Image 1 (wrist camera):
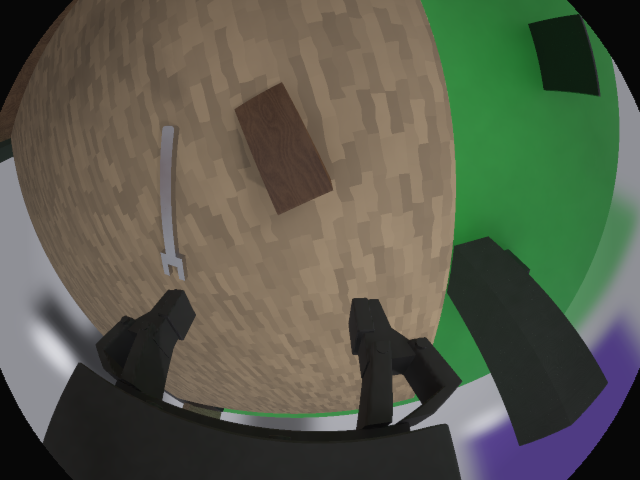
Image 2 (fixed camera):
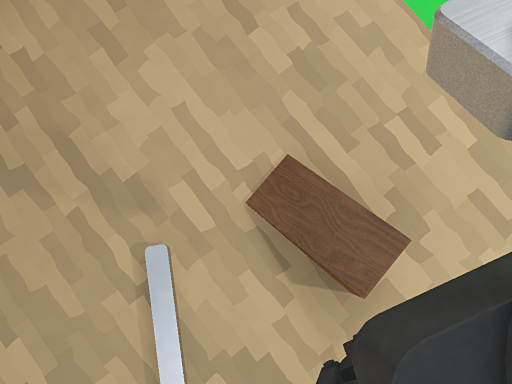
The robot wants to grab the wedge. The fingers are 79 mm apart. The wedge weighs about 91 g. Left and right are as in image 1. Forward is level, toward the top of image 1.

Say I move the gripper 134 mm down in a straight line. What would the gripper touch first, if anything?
Nothing
